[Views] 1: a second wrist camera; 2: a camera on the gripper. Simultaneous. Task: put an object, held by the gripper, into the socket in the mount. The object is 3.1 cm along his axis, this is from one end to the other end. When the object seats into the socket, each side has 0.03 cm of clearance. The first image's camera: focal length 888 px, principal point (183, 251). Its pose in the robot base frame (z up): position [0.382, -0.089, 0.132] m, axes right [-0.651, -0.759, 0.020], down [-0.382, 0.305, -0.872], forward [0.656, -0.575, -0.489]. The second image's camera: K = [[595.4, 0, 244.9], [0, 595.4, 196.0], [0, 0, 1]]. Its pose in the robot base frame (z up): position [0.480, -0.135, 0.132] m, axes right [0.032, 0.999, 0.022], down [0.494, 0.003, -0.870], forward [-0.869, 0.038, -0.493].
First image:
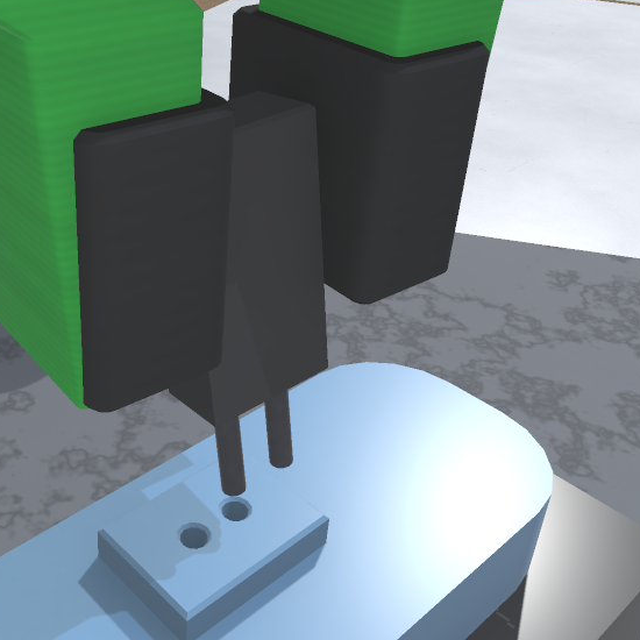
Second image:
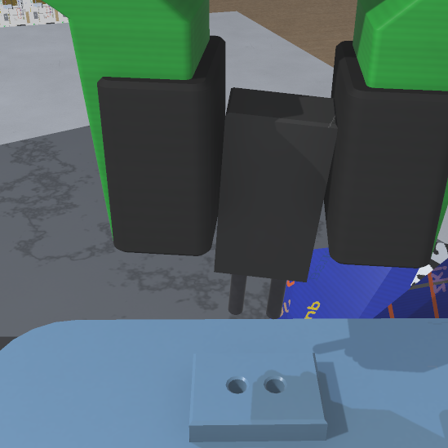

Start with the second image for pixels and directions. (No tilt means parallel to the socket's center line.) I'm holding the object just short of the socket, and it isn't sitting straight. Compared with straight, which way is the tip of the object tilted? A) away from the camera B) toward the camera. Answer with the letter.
A

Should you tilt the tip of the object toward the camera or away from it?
toward
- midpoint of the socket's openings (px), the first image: (214, 521)
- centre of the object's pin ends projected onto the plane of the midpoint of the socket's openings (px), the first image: (251, 549)

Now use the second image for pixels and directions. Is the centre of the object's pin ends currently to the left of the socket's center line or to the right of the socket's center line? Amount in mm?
left, 0.7 mm

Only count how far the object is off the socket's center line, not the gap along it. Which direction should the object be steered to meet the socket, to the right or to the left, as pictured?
It should be steered to the right.
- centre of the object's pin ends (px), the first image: (258, 474)
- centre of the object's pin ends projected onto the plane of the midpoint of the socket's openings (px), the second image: (252, 360)

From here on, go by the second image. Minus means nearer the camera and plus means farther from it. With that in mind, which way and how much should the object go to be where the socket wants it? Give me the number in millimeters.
-4.4 mm

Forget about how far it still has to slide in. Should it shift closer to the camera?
Yes
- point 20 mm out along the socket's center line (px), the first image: (224, 341)
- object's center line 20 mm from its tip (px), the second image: (270, 191)
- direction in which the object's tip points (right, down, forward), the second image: [-0.08, 0.79, 0.60]
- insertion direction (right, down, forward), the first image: [-0.02, 0.87, 0.49]
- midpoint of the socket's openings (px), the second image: (256, 384)
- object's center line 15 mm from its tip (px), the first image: (243, 318)
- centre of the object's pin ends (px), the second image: (254, 311)

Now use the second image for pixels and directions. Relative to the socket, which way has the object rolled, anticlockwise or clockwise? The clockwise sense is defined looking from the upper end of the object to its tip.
clockwise
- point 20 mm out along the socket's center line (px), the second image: (261, 263)
